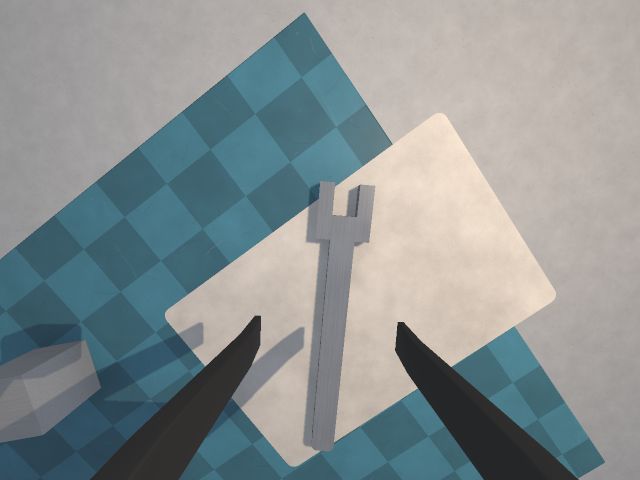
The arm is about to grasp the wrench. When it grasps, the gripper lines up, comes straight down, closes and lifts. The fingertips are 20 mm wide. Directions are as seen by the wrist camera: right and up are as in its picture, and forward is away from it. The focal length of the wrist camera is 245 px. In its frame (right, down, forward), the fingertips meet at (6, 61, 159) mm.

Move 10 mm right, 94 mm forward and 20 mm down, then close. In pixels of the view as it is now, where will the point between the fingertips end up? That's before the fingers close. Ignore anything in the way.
(335, 318)

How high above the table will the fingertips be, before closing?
5 mm

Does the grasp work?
Yes.
